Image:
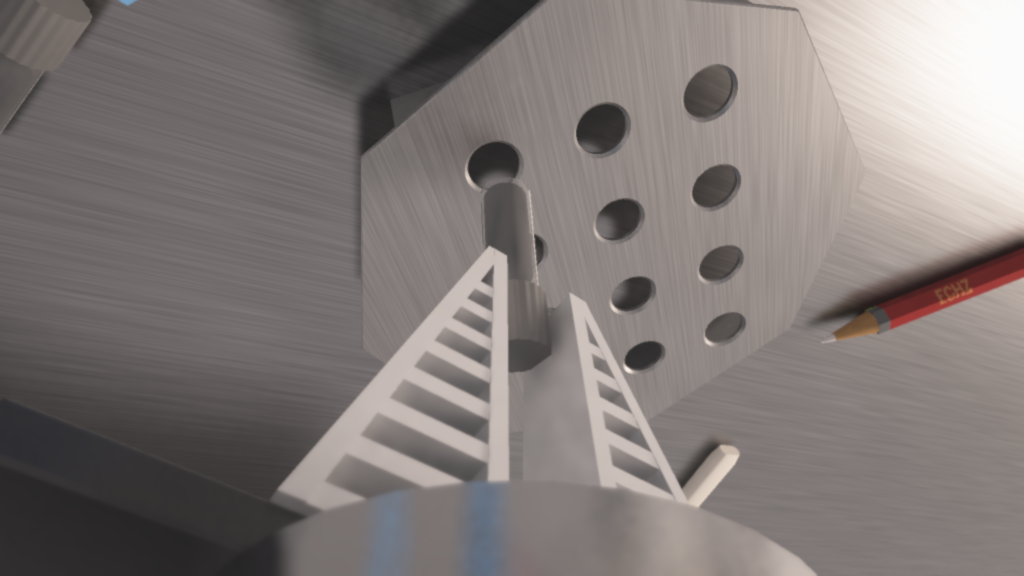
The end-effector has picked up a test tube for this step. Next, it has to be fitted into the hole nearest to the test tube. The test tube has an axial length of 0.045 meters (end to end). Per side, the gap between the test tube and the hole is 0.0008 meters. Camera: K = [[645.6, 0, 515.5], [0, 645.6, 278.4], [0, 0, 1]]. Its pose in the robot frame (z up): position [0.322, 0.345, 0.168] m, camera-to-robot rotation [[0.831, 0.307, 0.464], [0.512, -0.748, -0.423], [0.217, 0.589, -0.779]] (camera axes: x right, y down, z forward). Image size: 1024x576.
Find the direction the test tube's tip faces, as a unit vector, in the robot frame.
[-0.05, 0.36, -0.93]

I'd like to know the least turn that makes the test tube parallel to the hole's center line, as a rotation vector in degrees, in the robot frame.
[-21, -3, 0]

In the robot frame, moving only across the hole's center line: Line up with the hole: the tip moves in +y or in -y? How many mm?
+y, 0.3 mm

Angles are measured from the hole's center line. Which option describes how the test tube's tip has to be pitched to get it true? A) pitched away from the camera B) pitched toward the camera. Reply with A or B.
A

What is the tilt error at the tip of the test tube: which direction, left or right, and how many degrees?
Right, 14.5°

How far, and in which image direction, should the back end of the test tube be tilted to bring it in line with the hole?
14.5° to the right
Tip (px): (504, 192)
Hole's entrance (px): (494, 168)
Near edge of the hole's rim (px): (485, 145)
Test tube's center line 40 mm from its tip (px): (513, 337)
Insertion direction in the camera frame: [-0.22, -0.59, 0.78]
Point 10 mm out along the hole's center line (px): (502, 186)
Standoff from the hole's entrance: 12.3 mm
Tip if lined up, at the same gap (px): (504, 191)
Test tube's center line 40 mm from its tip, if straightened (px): (546, 291)
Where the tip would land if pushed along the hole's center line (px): (495, 169)
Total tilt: 21.2 deg
